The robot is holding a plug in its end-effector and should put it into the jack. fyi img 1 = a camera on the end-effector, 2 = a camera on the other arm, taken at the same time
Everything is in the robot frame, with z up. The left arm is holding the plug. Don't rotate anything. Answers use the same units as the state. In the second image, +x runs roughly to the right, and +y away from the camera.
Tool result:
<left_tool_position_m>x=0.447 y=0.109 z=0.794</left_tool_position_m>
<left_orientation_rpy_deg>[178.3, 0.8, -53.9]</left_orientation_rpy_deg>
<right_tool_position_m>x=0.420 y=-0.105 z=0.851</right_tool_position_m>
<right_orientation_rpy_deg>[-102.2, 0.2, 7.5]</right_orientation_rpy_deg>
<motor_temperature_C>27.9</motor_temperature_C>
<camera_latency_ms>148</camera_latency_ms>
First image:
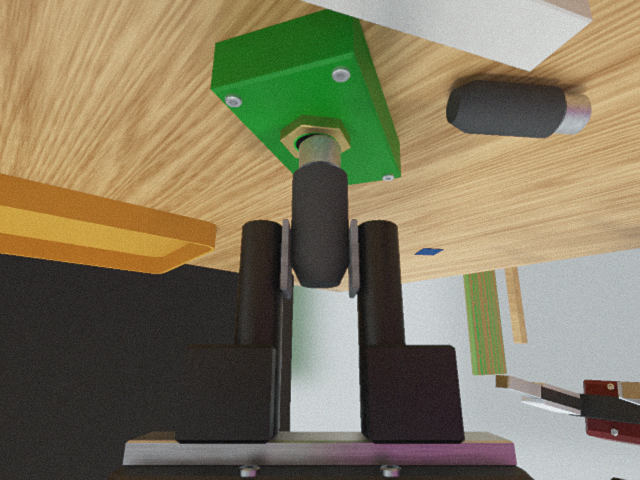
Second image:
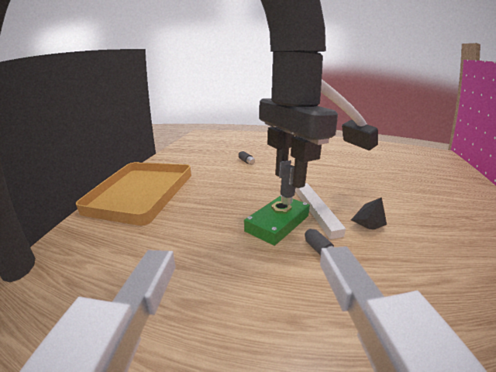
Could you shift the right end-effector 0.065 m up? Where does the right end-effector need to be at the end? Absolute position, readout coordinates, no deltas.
x=0.420 y=-0.105 z=0.916
